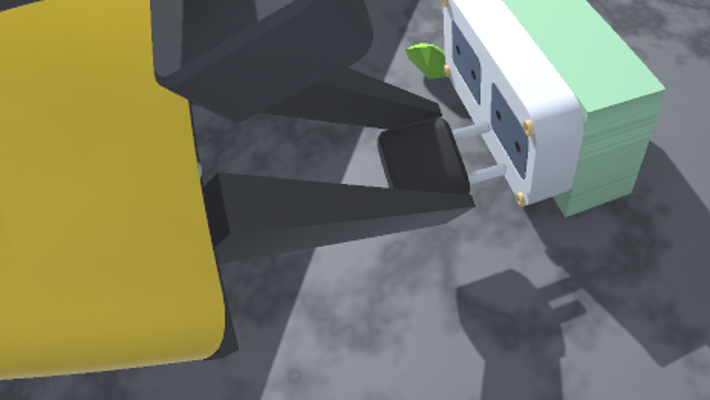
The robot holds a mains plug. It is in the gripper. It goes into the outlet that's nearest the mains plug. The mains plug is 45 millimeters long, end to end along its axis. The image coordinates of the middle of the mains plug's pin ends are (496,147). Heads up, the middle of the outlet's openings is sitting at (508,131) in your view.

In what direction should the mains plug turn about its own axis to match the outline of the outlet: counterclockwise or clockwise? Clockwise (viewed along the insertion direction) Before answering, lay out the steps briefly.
Across its tip, its midline runs from (486,121) to (506,173)
Matched to the outlet, that would run from (486,127) to (508,168)
So it's rolled about 18° clockwise
Answer: Counterclockwise
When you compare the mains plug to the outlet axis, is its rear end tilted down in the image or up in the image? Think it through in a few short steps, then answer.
Tip at (496,147)
30 mm back along its center line: (424,167)
If it were straight, that would be at (425,169)
The difference has a component of 2.3 px up in the image
At about 2.6 px/mm, that's 2.3 / 2.6 = 0.9 mm
Its rear end leans asin(0.9 / 30) = 2° that way, so its tip points down in the image
Answer: Up
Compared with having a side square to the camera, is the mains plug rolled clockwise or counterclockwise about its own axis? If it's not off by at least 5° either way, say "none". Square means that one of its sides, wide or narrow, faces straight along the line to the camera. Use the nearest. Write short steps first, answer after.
Across its tip, its midline runs from (486,121) to (506,173)
Square to the camera, that would run from (489,119) to (504,175)
So it's rolled about 20° counterclockwise
Answer: Counterclockwise
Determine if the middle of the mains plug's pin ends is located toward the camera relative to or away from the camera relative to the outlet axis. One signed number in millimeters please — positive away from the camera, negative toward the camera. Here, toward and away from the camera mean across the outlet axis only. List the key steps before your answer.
Tip at (496,147), outlet at (508,131)
Gap along the axis ≈ 7.9 mm
Pushed straight in, it lands at (514,141)
Its miss has a component of 3.4 px toward the camera
Scale that way ≈ 0.79 px/mm
Offset = 3.4 / 0.79 = 4.3 mm
Answer: -4.3
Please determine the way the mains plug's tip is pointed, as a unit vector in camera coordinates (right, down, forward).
[0.93, -0.26, 0.24]
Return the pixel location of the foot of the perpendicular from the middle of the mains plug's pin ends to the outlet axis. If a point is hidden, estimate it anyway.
(490,136)
